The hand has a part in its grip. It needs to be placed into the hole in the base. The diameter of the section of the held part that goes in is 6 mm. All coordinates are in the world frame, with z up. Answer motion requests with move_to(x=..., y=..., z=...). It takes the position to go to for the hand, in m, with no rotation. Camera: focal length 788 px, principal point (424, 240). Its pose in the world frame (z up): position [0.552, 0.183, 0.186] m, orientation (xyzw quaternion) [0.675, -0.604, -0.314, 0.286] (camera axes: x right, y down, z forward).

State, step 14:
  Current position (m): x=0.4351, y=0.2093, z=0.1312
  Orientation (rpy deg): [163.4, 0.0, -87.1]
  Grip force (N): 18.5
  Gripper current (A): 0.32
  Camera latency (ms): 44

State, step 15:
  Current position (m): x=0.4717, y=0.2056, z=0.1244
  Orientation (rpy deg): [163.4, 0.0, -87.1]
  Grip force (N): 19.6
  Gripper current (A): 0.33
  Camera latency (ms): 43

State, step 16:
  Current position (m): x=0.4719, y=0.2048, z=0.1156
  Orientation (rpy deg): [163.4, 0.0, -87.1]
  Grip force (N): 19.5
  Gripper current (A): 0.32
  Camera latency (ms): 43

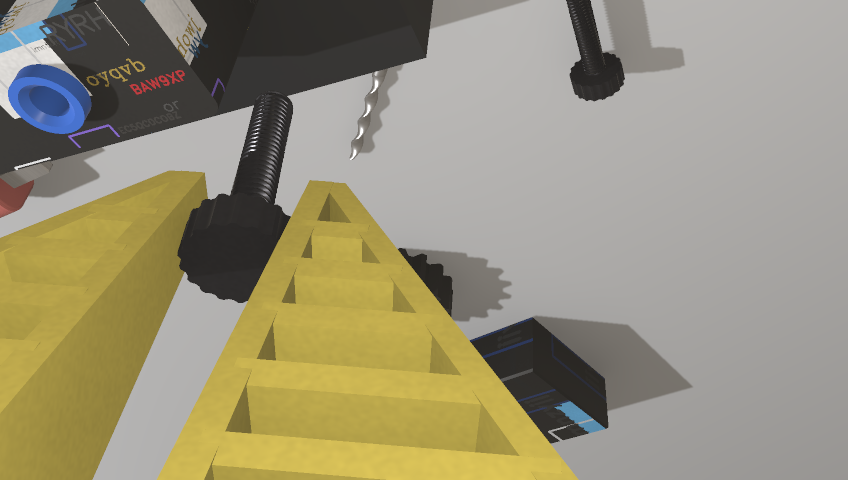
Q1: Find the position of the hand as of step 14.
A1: x=0.4351, y=0.2093, z=0.1312
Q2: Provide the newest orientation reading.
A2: [163.4, 0.0, -87.1]
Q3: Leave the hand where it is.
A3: move_to(x=0.4719, y=0.2048, z=0.1156)
